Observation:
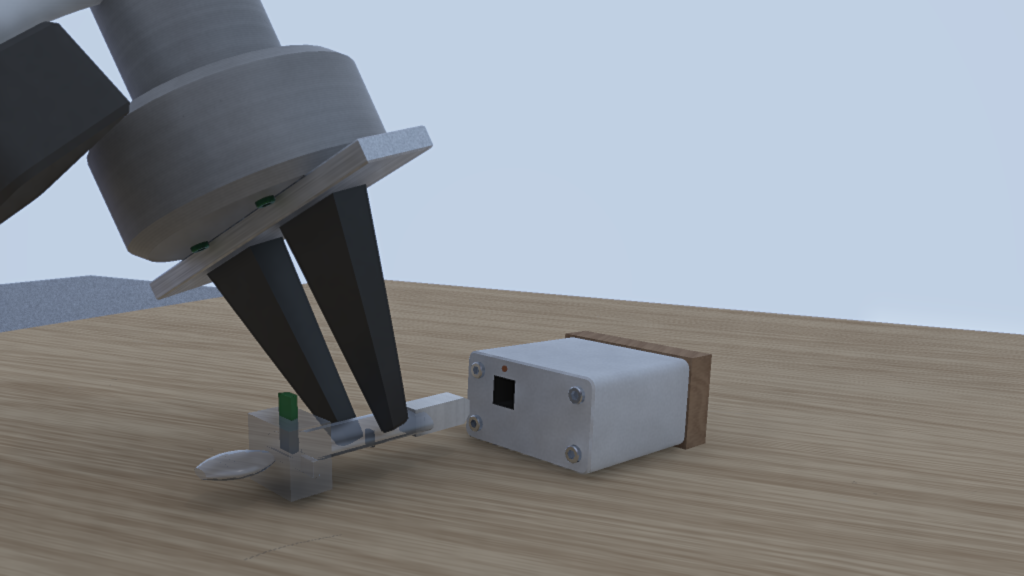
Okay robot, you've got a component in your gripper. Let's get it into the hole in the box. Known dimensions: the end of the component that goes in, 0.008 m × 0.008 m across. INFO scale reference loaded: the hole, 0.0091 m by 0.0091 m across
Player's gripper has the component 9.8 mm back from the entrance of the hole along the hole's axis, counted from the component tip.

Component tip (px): (464, 405)
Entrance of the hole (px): (503, 392)
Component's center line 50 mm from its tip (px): (320, 442)
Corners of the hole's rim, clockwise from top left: (493, 374), (515, 380), (513, 410), (492, 403)
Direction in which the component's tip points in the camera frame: [0.72, -0.10, 0.69]
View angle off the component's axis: 51.1°
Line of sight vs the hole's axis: 45.3°
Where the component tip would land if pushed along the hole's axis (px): (488, 400)

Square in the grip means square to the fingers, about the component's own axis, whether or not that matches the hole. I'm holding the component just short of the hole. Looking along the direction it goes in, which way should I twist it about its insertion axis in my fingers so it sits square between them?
Counterclockwise

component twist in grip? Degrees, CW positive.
+23.8°

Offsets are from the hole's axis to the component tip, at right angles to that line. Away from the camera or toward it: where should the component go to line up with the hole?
Toward it

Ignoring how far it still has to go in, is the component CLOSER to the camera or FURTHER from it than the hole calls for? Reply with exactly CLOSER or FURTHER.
FURTHER

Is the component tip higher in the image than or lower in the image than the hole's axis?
Lower

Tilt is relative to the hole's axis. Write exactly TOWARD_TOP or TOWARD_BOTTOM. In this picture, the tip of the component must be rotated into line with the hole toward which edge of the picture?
TOWARD_BOTTOM

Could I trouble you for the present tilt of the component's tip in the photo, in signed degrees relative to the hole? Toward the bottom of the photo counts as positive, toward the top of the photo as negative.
-2.6°

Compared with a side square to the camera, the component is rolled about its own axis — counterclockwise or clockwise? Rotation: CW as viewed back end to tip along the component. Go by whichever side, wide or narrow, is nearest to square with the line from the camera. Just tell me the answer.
Clockwise

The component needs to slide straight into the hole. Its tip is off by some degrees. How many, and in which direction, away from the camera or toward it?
3.0 degrees, toward the camera.
